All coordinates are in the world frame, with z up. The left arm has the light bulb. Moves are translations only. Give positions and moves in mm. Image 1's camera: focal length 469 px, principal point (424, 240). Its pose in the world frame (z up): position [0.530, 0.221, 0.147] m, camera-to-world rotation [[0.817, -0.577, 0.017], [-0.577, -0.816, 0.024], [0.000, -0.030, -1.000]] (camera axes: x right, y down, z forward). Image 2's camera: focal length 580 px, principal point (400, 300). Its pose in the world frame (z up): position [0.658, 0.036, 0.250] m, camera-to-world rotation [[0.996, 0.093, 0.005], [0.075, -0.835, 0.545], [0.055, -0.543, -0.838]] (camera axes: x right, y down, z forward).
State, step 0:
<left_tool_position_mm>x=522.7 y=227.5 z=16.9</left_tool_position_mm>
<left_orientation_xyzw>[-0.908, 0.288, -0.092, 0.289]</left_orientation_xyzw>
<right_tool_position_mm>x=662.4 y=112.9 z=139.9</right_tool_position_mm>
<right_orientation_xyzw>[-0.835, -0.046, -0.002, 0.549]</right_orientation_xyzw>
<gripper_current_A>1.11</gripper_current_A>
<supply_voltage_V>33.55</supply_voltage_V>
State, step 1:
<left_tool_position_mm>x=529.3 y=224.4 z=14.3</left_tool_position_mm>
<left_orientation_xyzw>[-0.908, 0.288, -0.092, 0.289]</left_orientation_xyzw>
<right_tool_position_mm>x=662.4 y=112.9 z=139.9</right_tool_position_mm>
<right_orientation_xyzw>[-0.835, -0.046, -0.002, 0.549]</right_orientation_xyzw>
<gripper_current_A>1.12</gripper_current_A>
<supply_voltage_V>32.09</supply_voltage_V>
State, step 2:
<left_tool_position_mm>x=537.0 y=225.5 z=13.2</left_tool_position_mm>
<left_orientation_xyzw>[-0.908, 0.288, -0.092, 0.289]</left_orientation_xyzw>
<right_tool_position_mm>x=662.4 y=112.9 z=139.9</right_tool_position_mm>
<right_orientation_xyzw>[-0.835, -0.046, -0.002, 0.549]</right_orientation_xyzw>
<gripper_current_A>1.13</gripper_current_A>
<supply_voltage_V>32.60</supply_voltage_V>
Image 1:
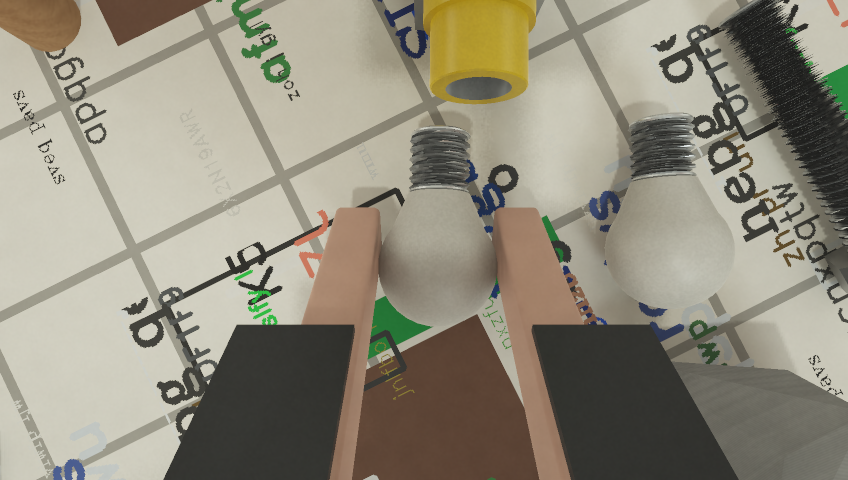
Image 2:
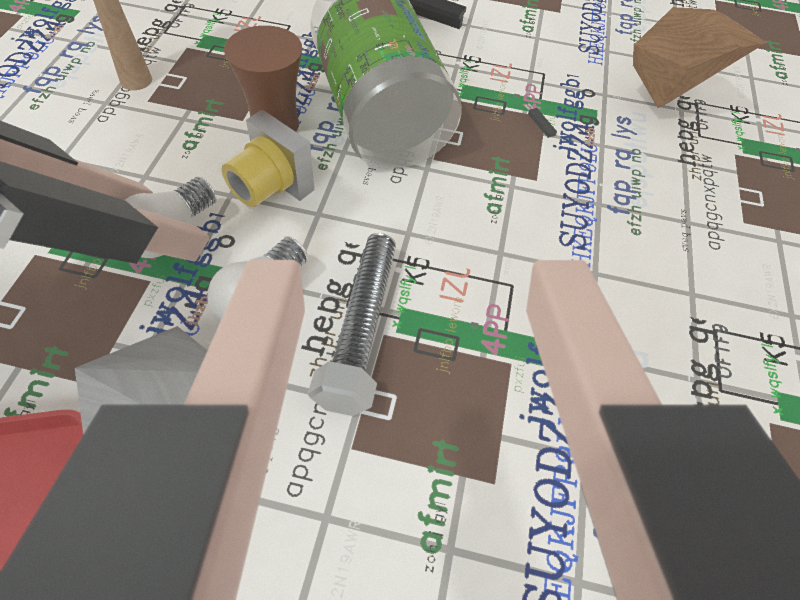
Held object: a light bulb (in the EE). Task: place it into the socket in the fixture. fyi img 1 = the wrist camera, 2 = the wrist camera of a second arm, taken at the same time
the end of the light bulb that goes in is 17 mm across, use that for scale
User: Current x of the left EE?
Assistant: 537.0
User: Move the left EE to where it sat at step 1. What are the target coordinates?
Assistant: x=529.3 y=224.4 z=14.3
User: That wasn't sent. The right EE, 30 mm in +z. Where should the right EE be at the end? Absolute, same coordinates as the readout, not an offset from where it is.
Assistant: x=662.4 y=112.9 z=169.9
